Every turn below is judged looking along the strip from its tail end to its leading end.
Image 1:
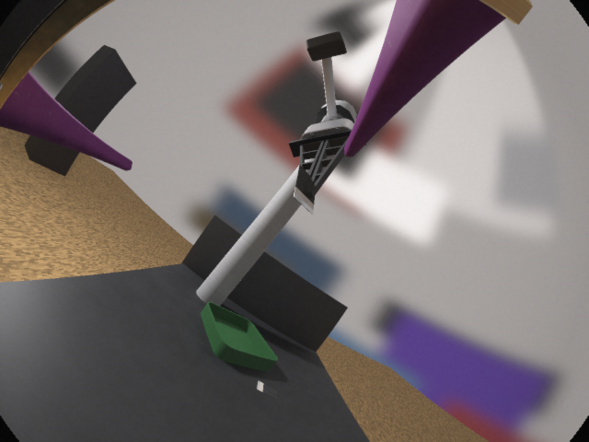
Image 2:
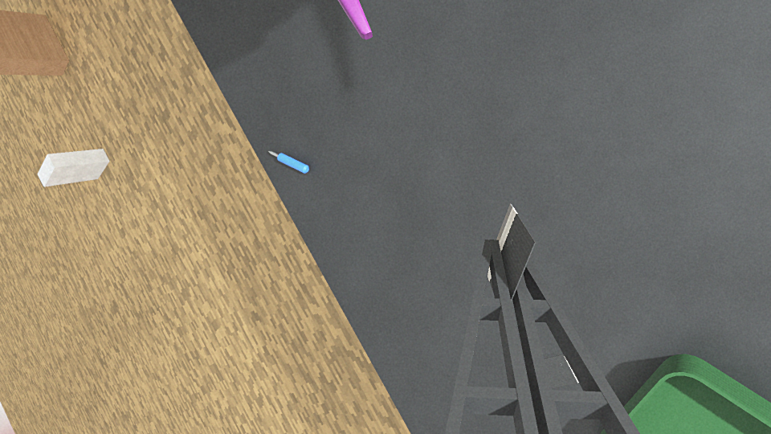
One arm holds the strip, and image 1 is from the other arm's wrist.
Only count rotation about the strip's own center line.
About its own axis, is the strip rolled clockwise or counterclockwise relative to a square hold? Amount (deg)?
Clockwise, 15°
